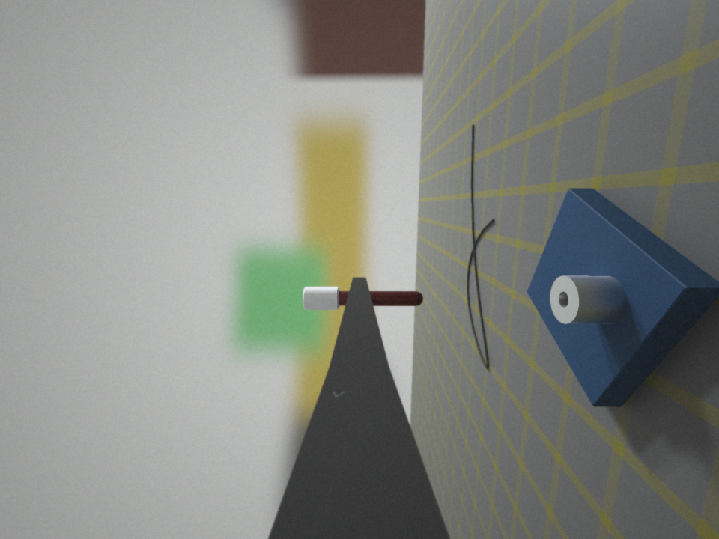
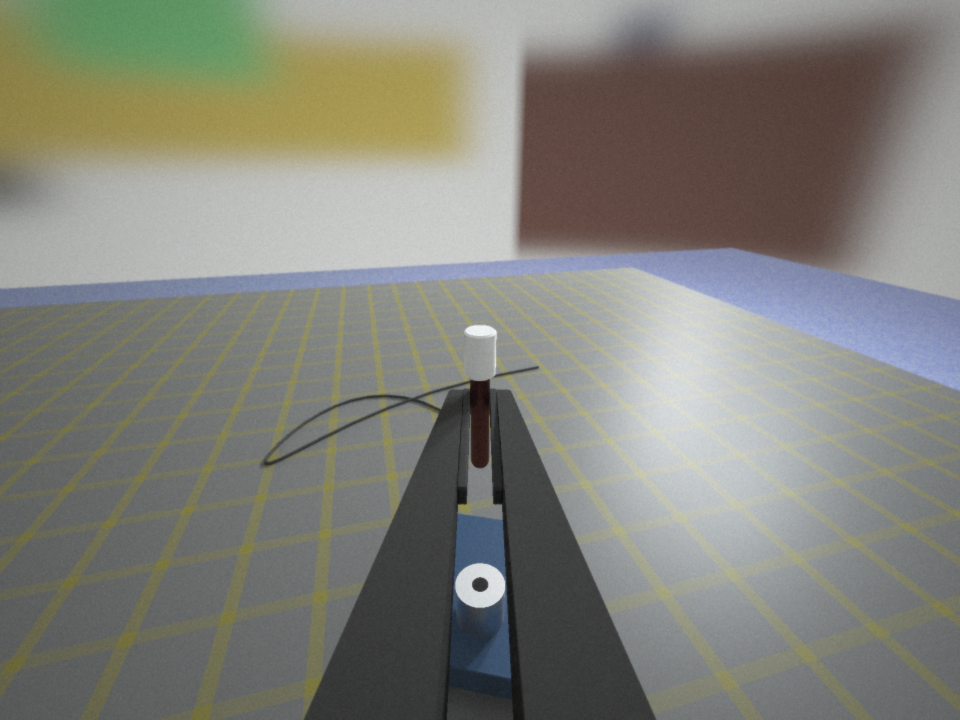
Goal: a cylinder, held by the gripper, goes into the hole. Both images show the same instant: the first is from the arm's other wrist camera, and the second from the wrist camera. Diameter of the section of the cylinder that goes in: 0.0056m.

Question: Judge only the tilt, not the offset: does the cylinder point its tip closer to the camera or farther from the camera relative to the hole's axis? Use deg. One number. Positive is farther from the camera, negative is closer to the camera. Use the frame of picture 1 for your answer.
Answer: 0.8
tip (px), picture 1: (422, 298)
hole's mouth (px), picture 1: (563, 299)
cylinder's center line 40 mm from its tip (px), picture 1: (316, 298)
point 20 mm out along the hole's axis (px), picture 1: (508, 299)
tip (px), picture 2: (479, 466)
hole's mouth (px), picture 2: (480, 584)
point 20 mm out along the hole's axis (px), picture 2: (480, 542)
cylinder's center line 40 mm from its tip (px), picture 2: (480, 345)
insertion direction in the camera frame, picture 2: [0.00, 0.91, 0.42]
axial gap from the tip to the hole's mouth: 0.0518 m
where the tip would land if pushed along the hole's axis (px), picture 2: (479, 584)
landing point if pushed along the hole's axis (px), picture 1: (563, 300)
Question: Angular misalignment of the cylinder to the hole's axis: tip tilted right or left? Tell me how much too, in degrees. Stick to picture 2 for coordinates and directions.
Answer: 0.0 degrees
